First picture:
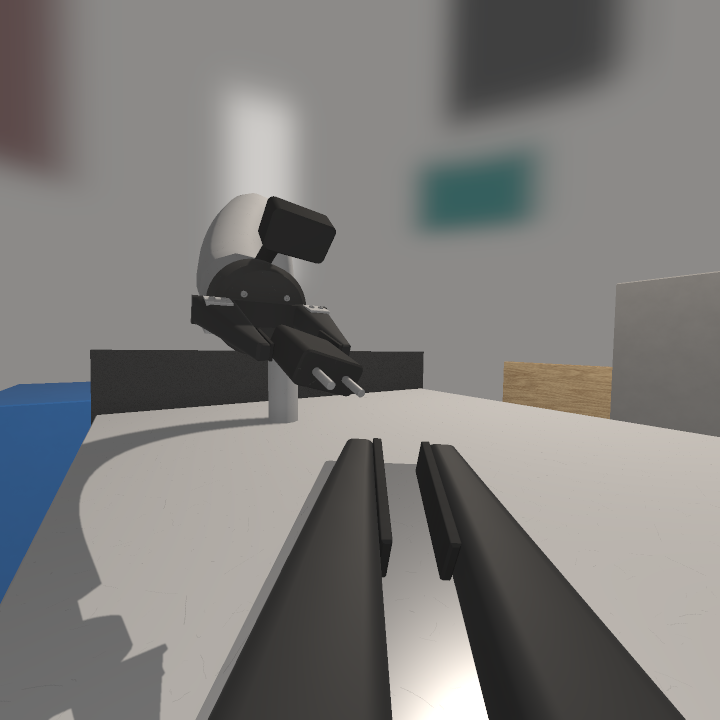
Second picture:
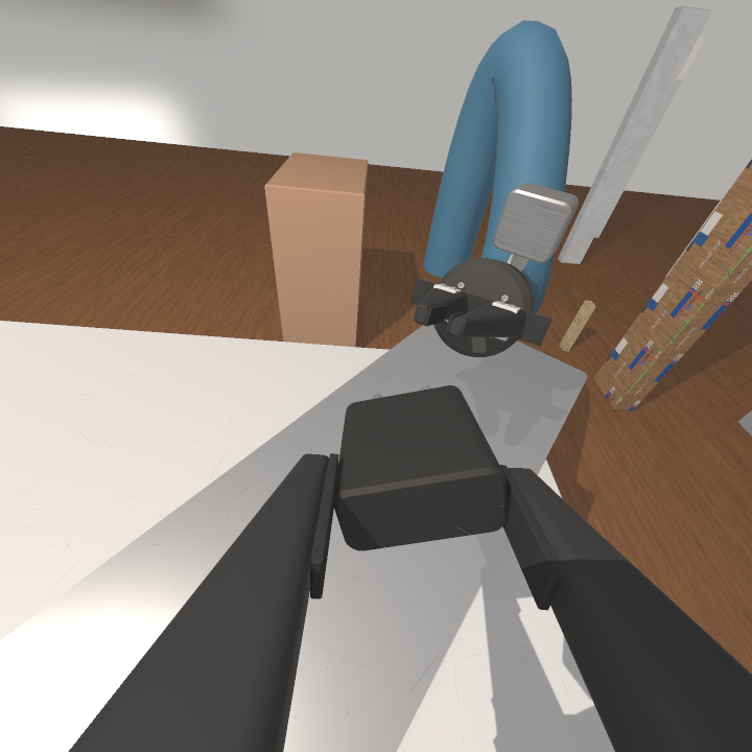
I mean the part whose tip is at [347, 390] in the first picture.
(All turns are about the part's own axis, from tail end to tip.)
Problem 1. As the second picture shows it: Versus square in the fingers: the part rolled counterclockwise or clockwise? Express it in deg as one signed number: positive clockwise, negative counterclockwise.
-16
